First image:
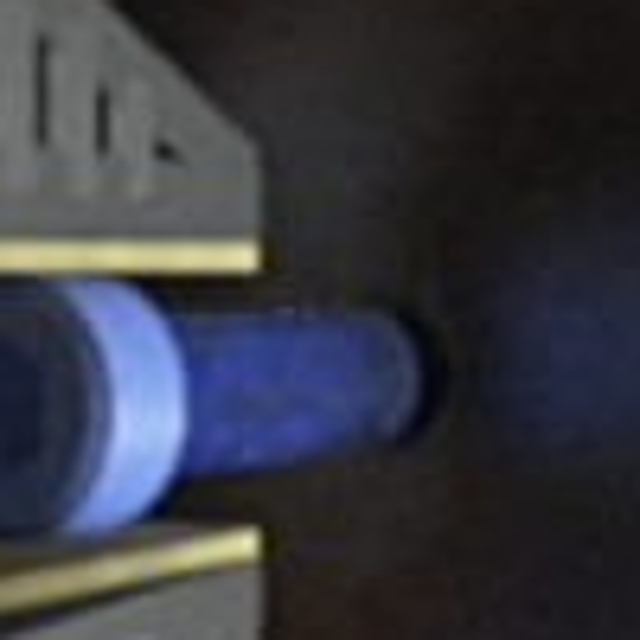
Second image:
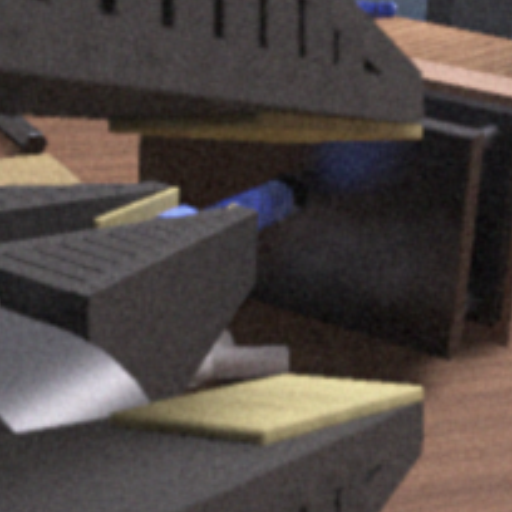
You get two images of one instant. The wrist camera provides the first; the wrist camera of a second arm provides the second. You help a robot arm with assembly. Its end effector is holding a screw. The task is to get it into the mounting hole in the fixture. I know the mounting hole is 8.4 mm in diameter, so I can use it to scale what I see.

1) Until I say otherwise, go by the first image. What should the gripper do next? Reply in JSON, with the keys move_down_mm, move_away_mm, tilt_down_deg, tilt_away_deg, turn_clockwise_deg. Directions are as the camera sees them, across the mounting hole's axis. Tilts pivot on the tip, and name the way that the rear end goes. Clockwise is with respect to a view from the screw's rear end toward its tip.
{"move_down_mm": 0.0, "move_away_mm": 0.1, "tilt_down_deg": 0, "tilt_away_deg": 0, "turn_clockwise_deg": 0}
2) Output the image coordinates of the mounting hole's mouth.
(384, 375)
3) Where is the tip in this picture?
(357, 378)
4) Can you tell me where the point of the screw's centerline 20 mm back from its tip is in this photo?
(176, 392)
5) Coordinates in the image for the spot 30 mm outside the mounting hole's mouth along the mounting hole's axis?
(106, 401)
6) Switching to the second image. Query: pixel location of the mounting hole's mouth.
(288, 195)
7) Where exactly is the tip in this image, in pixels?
(278, 199)
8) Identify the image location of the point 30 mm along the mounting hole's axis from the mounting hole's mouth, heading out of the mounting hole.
(200, 236)
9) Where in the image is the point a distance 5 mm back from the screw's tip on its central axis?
(264, 206)
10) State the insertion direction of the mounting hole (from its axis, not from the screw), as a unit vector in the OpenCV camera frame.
[0.48, -0.26, 0.84]
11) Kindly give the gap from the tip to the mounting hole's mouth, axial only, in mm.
3.8
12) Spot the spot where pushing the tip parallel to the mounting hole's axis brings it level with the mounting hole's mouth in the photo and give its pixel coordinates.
(288, 195)
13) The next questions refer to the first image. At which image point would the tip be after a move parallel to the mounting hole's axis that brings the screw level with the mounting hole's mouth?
(386, 375)
